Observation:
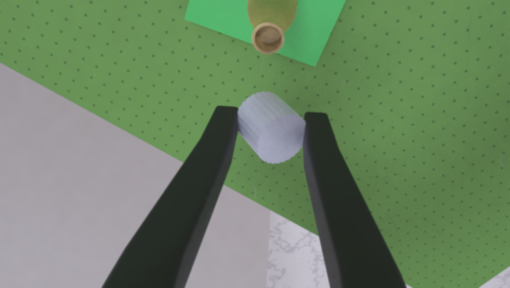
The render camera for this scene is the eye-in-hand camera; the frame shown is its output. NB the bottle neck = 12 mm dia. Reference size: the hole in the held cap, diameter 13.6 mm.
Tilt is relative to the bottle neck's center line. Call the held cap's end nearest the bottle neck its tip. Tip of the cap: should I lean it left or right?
Right.
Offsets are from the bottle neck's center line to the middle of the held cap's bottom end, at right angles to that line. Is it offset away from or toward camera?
Away
